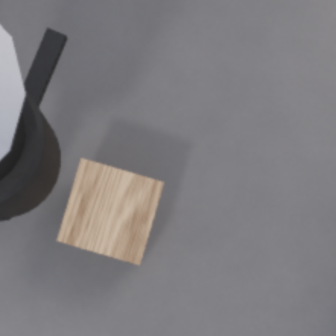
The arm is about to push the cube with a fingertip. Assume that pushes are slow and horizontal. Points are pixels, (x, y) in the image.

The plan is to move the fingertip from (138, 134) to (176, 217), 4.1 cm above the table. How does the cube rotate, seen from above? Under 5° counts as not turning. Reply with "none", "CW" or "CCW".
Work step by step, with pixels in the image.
In the image, it goes mostly down.
The center of mass is at (112, 214).
The push's line passes right of the center of mass.
Pushing down, right of the center of mass, turns it clockwise.
Answer: CW
